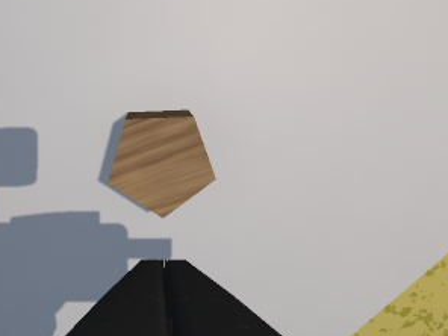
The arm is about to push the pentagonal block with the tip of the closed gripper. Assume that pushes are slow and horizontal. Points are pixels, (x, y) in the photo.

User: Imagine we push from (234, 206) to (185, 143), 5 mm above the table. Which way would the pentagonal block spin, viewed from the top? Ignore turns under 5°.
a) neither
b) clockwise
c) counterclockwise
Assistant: c
